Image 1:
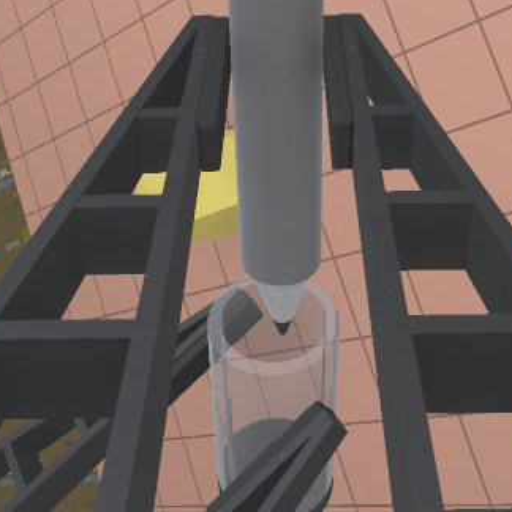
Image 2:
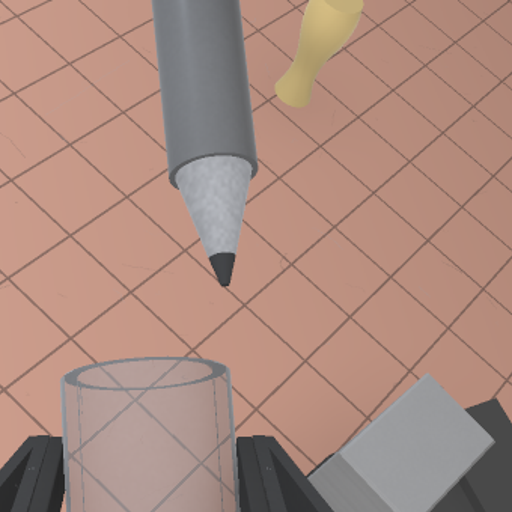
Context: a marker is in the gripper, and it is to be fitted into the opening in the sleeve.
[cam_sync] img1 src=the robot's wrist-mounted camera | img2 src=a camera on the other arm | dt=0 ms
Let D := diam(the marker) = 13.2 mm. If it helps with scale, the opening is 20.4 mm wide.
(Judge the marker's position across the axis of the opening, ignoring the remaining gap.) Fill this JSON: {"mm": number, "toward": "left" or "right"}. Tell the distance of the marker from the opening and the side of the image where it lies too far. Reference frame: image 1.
{"mm": 1.6, "toward": "right"}
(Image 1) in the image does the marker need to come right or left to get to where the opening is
left
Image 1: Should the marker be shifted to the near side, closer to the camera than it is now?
No
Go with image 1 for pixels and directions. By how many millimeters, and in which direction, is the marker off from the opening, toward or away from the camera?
13.4 mm toward the camera
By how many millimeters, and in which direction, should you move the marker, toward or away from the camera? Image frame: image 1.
13.4 mm away from the camera
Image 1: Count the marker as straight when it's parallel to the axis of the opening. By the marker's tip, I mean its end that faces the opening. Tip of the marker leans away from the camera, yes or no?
No
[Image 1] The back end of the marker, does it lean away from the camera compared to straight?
Yes
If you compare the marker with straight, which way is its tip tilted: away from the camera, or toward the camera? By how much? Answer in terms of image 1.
Toward the camera, 2 degrees
